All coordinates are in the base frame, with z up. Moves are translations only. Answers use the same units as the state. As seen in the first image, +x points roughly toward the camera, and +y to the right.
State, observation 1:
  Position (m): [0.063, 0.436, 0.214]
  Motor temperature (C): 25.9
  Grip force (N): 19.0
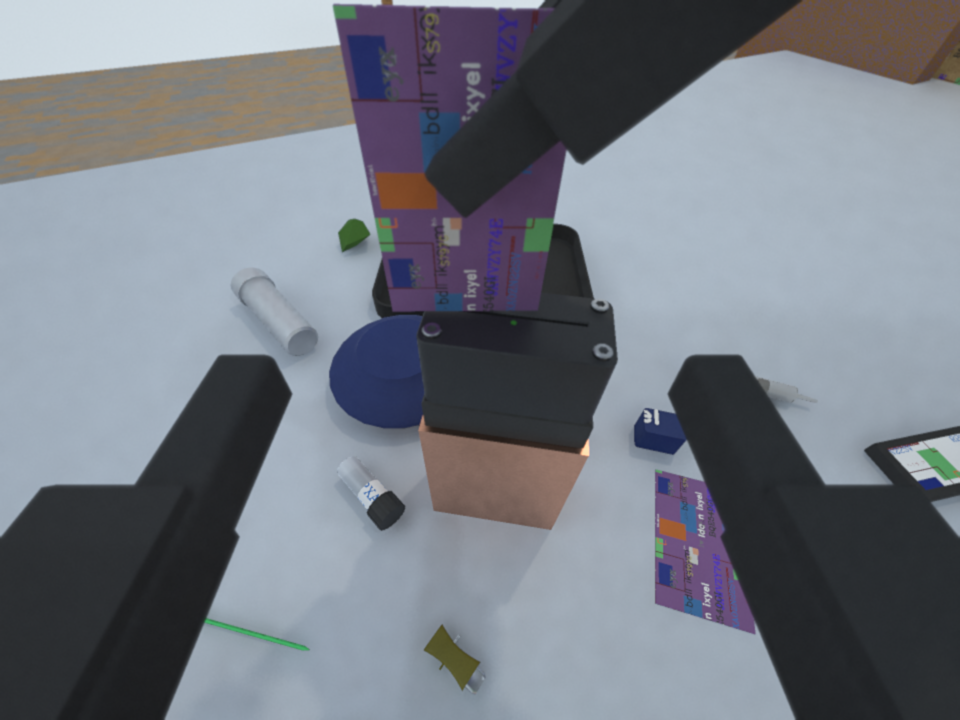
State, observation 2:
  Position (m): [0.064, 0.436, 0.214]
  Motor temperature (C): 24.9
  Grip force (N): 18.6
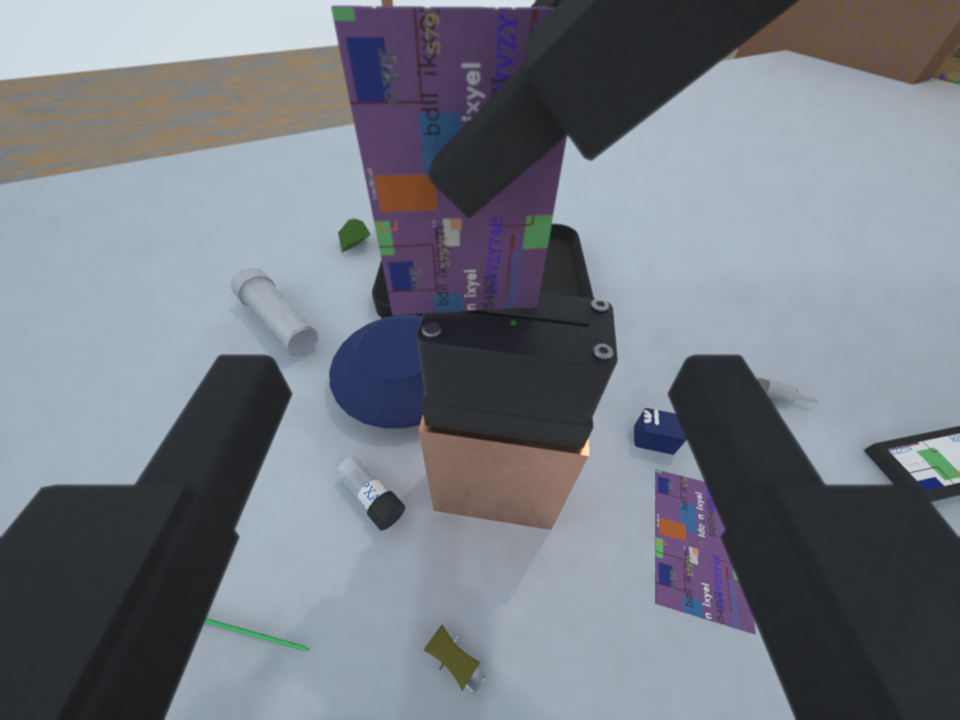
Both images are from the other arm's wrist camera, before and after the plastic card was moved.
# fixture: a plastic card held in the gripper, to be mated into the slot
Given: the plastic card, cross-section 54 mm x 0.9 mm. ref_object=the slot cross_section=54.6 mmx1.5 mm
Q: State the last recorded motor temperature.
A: 24.9 C

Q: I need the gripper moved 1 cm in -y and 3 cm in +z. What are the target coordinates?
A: [0.064, 0.426, 0.244]

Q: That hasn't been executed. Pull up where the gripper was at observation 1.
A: [0.063, 0.436, 0.214]
